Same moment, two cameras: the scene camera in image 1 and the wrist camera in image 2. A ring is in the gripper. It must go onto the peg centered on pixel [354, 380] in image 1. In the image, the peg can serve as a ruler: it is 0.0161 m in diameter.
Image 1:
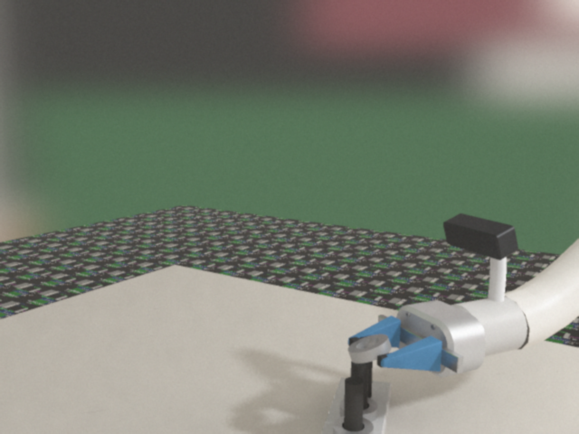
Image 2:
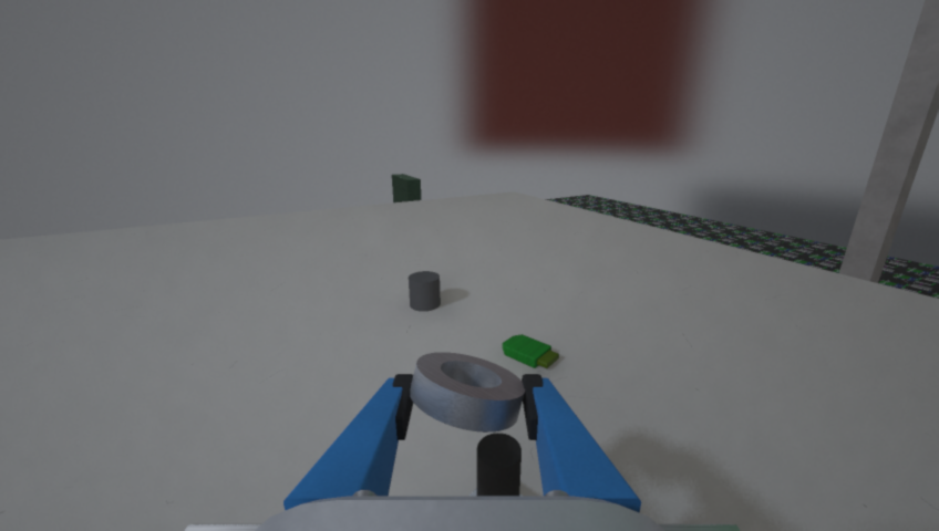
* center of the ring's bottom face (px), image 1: (371, 353)
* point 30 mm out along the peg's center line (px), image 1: (355, 347)
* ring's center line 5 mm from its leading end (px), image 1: (369, 348)
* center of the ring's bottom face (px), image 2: (464, 402)
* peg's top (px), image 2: (499, 449)
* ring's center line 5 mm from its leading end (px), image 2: (467, 387)
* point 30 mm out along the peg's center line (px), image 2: (500, 378)
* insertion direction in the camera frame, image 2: [0.00, 0.95, 0.32]
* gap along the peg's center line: 27.4 mm
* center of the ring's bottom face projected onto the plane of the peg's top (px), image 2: (464, 468)
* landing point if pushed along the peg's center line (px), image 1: (370, 384)
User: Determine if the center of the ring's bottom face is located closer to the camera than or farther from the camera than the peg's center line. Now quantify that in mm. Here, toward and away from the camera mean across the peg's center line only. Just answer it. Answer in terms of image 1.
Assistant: 5.3 mm closer
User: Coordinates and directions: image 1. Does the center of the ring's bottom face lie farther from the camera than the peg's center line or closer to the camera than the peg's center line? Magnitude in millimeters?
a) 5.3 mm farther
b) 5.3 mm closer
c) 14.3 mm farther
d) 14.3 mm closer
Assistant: b
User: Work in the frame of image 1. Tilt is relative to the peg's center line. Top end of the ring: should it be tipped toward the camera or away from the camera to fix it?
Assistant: toward
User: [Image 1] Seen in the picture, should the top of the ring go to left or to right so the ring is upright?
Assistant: right
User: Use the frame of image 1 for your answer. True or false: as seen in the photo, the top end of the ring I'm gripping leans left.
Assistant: True
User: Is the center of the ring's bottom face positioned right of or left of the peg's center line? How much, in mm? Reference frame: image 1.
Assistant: 13.7 mm right
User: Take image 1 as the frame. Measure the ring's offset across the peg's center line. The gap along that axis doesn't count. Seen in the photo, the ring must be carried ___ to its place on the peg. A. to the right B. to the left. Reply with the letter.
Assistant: B
